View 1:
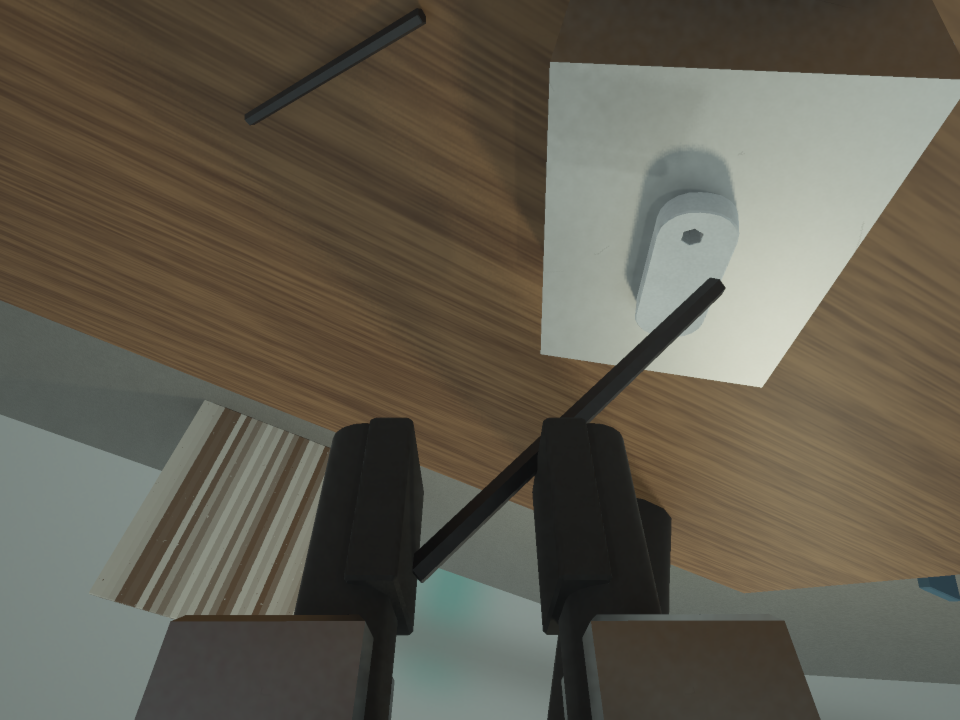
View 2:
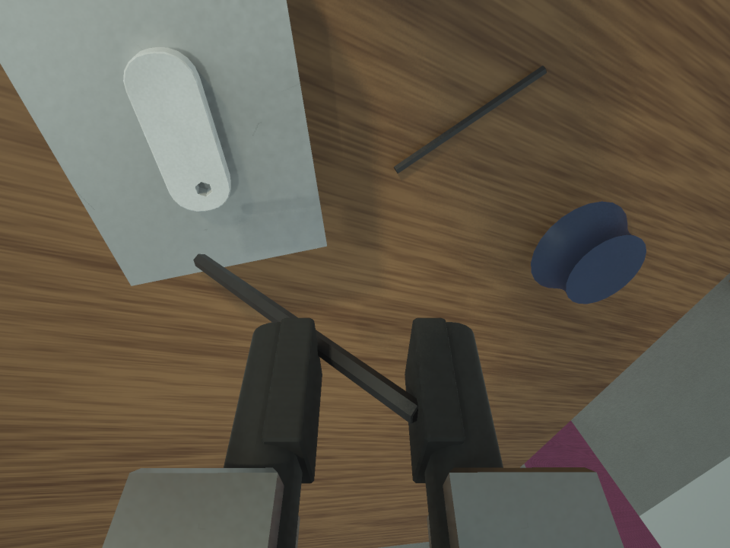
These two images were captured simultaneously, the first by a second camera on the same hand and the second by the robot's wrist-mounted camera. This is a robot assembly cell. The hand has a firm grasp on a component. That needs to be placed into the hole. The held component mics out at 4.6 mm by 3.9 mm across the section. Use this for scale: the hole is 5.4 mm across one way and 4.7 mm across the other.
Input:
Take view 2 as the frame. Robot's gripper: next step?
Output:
Tilt the component's tail end 30 degrees to the left and 16 degrees away from the viewer, pivoting on its tip. Twist it 4 degrees anticlockwise, as seen from its tail end. Move the component 2 mm to the left and 11 mm toward the viewer. Then slide it straight in.
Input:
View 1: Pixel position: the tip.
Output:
(716,285)
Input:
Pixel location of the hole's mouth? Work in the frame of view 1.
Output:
(692,237)
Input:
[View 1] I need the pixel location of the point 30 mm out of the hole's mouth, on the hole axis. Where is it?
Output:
(689,329)
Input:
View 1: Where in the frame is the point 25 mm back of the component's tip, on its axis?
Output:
(641,356)
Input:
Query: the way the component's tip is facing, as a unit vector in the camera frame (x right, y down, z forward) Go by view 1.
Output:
[0.73, -0.60, 0.33]
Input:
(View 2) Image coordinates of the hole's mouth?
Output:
(203,189)
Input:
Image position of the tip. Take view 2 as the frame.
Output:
(199,259)
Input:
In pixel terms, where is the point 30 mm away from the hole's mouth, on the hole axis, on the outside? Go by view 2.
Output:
(196,236)
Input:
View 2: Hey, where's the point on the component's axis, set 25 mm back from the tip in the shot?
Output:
(245,292)
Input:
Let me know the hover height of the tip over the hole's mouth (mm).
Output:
26
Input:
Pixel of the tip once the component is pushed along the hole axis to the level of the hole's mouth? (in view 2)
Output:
(205,217)
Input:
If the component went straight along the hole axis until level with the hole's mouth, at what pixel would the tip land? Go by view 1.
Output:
(716,204)
